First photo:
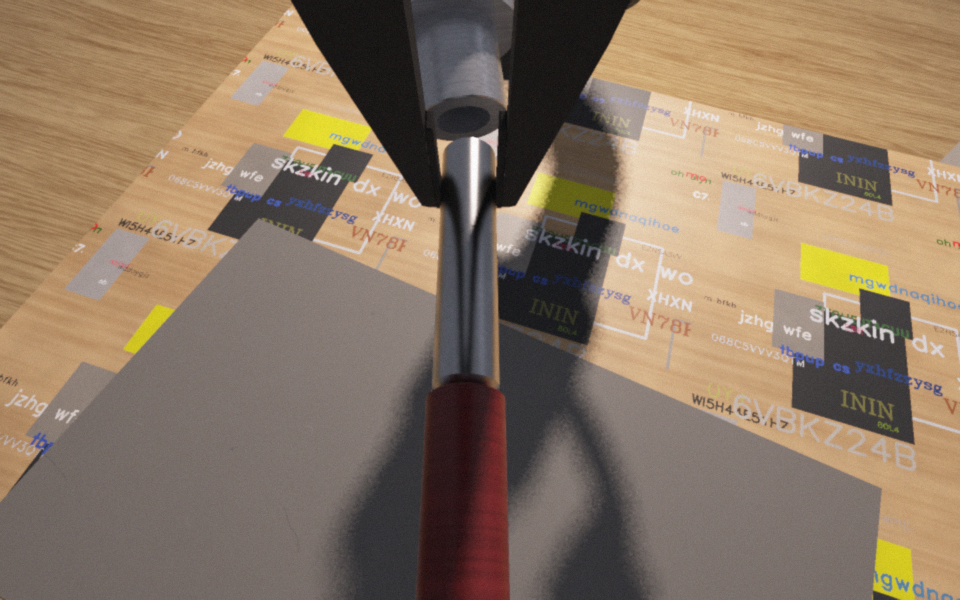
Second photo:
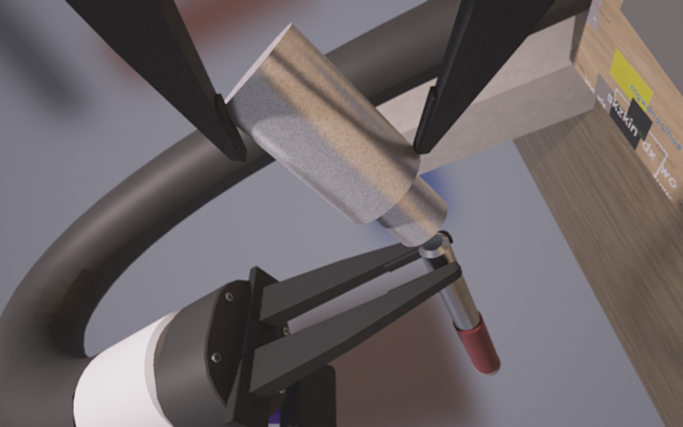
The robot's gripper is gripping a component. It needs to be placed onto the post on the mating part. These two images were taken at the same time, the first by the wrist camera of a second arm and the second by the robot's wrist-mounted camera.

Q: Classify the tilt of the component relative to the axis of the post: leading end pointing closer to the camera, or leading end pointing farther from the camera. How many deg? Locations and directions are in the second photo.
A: Closer, 11 degrees
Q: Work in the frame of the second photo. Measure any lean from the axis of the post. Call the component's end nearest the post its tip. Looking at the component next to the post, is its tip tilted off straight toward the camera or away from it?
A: Its tip is tilted off toward the camera.
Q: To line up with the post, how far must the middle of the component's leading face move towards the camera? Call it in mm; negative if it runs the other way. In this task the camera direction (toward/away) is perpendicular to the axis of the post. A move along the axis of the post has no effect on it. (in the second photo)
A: 2
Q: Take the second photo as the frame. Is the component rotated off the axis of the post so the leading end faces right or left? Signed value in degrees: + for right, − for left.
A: 19
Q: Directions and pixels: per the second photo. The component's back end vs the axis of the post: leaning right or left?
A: Left
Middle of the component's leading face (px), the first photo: (463, 120)
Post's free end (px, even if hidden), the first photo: (469, 151)
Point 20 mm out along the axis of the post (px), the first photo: (469, 97)
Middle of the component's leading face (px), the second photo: (423, 222)
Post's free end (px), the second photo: (431, 242)
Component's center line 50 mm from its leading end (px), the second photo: (332, 138)
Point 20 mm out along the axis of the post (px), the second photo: (417, 209)
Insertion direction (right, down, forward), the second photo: [0.42, 0.65, 0.63]
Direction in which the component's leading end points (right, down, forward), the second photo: [0.71, 0.58, 0.40]
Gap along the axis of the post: 11 mm
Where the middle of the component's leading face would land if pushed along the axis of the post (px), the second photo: (430, 239)
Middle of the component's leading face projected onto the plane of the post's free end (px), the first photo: (462, 151)
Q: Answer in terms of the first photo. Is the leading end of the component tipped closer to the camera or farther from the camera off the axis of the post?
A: Farther
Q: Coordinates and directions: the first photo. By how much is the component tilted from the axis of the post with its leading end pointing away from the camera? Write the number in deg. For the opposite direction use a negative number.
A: 20
